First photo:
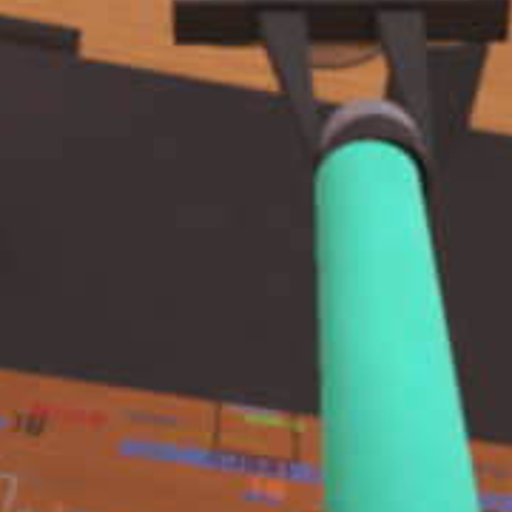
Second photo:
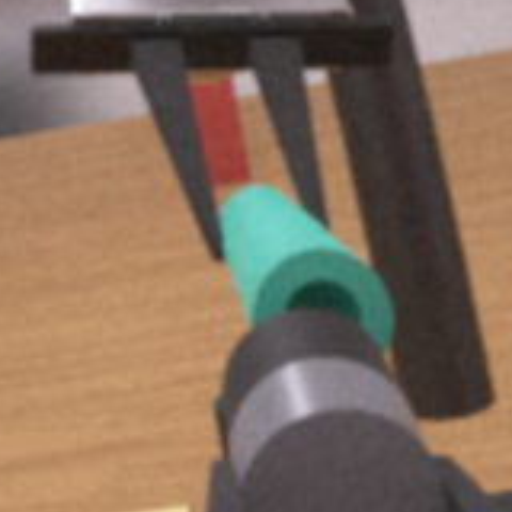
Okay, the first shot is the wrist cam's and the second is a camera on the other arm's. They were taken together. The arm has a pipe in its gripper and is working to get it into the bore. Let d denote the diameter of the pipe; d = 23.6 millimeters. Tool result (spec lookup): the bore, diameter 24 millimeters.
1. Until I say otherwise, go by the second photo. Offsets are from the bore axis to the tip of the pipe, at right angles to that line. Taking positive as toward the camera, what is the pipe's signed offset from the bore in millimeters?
+4 mm
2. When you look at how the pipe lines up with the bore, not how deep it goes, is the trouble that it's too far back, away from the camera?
No
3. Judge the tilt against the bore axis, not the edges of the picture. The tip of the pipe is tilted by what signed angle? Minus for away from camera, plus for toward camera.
+13°
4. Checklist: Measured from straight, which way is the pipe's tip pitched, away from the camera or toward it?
The tip is pitched 13° toward the camera.
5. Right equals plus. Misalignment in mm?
6 mm
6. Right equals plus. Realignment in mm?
-6 mm
